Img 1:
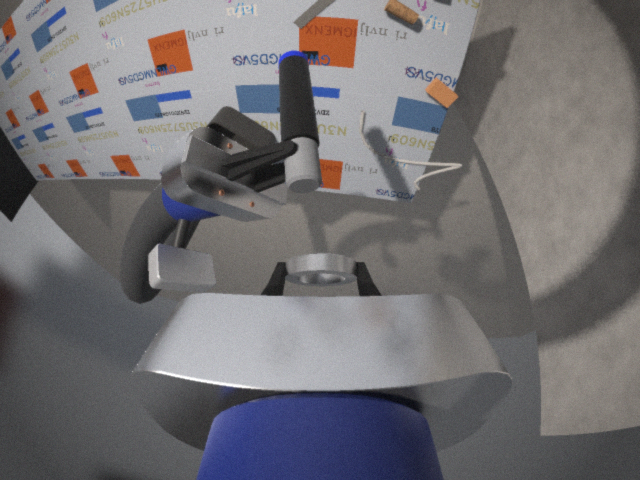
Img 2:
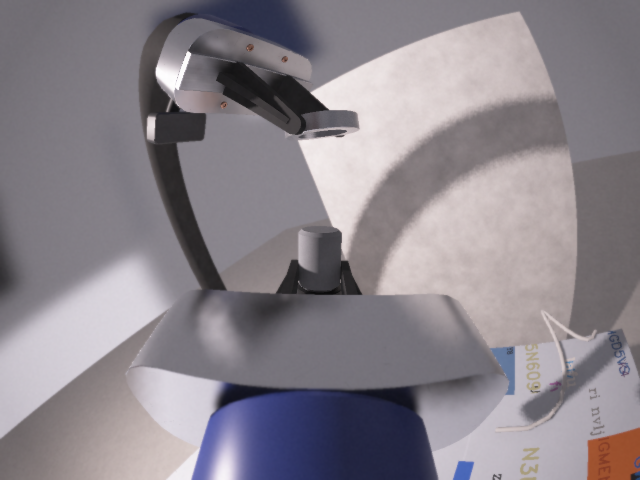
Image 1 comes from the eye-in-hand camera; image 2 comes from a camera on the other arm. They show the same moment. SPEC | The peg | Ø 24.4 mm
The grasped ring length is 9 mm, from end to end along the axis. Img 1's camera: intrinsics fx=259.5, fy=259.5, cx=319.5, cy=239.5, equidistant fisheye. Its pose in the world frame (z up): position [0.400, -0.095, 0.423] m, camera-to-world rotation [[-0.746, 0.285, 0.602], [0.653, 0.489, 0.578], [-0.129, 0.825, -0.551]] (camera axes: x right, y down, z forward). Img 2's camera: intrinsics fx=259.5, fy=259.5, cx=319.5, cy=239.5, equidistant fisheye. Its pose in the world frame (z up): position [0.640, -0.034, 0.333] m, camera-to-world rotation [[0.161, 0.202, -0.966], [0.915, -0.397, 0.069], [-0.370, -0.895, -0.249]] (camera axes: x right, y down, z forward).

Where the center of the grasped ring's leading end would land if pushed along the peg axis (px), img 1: (312, 183)
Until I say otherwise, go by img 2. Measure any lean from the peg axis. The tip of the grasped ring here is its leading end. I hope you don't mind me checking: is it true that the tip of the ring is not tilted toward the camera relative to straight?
Yes
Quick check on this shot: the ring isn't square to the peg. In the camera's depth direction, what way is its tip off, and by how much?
Away from the camera, 2°
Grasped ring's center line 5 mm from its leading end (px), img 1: (321, 272)
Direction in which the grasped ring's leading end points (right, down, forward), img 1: [0.00, -0.93, 0.37]
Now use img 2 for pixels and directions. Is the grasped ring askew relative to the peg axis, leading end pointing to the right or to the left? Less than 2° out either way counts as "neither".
Right
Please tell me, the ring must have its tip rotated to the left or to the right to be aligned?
To the left.
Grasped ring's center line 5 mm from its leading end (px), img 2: (321, 125)
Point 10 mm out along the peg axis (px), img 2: (320, 211)
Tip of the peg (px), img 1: (304, 186)
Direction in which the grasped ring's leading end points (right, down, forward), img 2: [0.13, 0.95, 0.27]
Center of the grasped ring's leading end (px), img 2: (322, 134)
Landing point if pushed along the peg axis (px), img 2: (320, 227)
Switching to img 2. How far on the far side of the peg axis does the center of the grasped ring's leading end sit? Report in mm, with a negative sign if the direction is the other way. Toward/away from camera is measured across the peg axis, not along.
6
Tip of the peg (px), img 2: (320, 229)
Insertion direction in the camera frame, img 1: [-0.11, -0.96, 0.26]
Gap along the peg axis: 53 mm
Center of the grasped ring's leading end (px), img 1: (321, 264)
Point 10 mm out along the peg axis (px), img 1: (305, 199)
